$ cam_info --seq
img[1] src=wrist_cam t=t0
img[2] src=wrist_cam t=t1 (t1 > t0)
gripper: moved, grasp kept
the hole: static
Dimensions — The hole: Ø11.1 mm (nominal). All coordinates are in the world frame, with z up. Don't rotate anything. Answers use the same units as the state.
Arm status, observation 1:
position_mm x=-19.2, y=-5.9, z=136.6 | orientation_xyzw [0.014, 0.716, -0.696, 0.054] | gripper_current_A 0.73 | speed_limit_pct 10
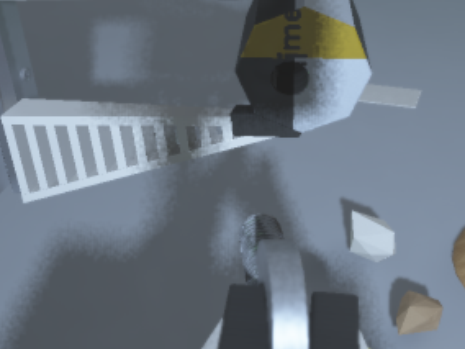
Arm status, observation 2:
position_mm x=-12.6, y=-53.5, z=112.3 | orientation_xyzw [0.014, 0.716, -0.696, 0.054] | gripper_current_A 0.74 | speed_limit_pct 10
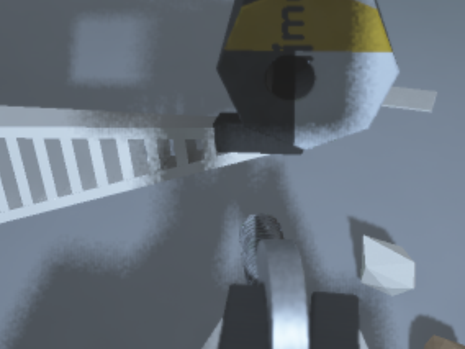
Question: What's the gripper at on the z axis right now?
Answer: 112.3 mm
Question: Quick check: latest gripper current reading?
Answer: 0.74 A
